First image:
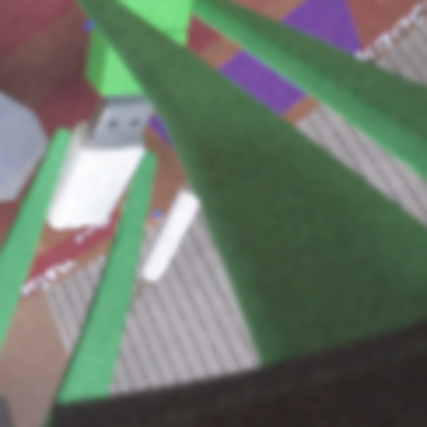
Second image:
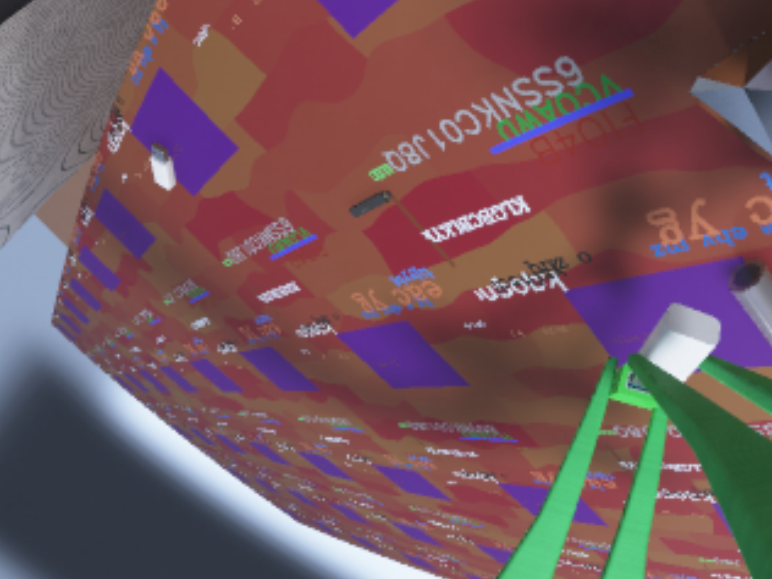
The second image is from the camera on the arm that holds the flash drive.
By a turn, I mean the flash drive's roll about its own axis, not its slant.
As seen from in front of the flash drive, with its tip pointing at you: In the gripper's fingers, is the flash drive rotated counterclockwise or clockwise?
counterclockwise
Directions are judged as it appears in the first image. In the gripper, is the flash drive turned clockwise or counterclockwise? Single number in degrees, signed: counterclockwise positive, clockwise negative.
24
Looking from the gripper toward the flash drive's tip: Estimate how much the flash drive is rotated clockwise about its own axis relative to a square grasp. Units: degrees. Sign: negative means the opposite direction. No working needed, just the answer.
24
